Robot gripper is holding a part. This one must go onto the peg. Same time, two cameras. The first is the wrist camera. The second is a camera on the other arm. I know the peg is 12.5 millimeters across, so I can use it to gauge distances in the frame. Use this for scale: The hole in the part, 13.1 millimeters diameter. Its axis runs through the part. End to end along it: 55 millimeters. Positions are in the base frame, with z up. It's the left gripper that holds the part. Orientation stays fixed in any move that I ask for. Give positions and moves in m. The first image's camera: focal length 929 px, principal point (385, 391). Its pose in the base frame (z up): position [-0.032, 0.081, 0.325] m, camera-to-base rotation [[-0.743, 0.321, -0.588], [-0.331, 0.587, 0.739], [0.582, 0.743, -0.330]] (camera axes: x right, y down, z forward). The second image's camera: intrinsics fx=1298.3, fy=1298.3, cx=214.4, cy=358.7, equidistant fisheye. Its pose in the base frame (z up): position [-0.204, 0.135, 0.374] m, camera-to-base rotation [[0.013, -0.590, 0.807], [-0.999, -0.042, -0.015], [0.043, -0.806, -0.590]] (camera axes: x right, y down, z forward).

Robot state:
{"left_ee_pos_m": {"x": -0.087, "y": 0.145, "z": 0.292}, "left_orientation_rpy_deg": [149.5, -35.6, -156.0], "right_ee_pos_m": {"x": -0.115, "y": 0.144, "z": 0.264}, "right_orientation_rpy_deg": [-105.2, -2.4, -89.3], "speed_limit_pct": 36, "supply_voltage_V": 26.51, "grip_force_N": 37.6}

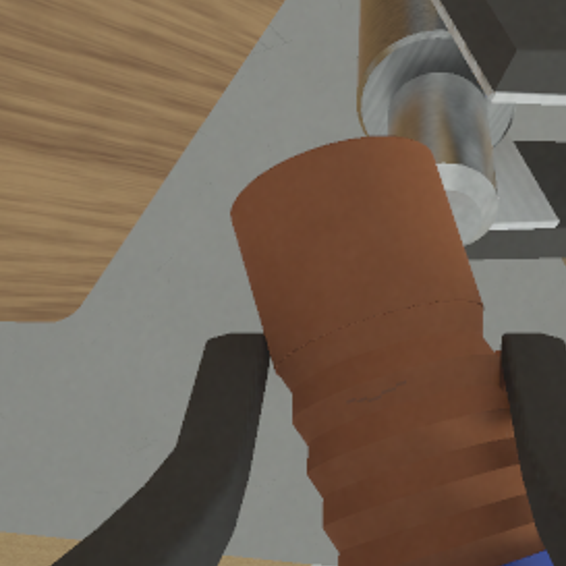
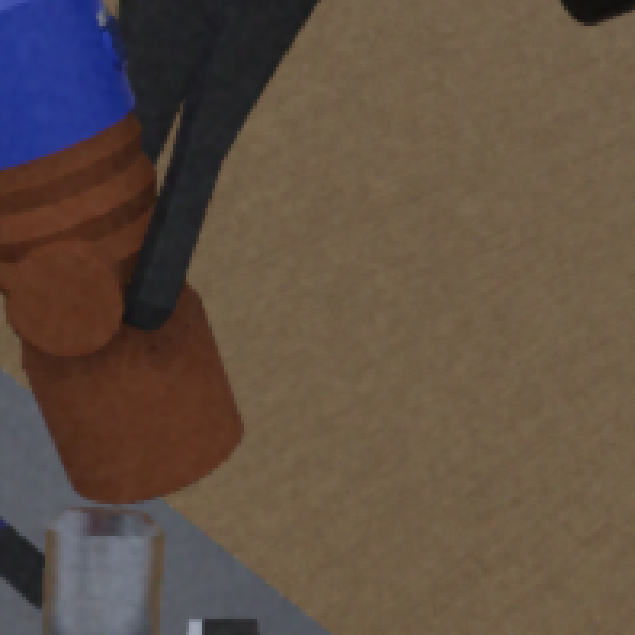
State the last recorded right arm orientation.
[-105.2, -2.4, -89.3]
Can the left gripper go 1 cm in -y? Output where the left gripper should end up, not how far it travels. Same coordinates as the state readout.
{"x": -0.087, "y": 0.135, "z": 0.292}
